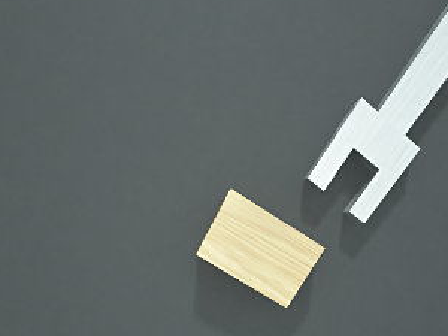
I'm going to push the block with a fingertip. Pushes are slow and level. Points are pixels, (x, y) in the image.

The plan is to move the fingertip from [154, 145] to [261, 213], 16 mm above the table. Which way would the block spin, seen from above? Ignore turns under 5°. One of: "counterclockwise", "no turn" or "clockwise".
clockwise
